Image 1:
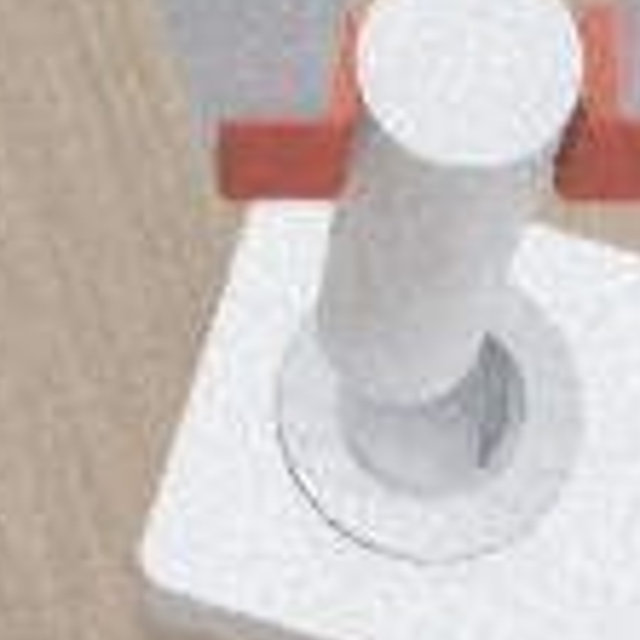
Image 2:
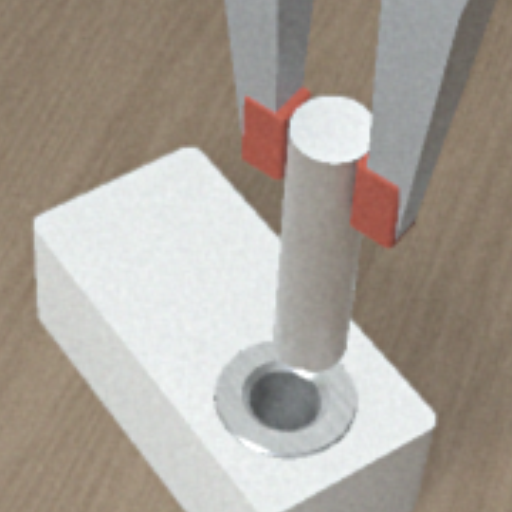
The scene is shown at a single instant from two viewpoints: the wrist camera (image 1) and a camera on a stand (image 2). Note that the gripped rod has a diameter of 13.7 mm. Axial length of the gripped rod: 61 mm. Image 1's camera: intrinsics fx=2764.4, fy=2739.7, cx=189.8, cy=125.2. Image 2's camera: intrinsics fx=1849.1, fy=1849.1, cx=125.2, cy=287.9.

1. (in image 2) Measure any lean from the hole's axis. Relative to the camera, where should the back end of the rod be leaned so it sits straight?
Away from the camera
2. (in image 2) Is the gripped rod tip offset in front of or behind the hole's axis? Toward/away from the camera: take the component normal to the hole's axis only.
in front
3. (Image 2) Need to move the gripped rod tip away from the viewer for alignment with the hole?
yes
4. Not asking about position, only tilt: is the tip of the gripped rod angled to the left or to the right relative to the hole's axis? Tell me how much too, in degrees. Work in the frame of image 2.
1 degree right
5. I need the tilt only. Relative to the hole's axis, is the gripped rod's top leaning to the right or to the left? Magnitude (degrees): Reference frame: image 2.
1 degree left
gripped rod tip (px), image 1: [398, 323]
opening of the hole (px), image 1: [431, 405]
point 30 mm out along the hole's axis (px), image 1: [469, 340]
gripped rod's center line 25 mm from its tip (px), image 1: [423, 232]
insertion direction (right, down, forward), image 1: [-0.02, 0.27, 0.96]
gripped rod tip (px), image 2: [309, 341]
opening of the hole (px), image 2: [285, 395]
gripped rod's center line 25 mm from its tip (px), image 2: [318, 261]
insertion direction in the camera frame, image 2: [-0.01, 0.62, 0.78]
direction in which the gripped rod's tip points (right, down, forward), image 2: [0.02, 0.57, 0.82]
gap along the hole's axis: 0.025 m
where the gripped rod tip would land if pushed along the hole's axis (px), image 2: [299, 417]
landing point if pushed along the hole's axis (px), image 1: [374, 378]
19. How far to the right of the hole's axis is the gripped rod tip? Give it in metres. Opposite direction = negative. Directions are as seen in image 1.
-0.005
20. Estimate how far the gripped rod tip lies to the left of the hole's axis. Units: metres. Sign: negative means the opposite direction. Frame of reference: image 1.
0.005
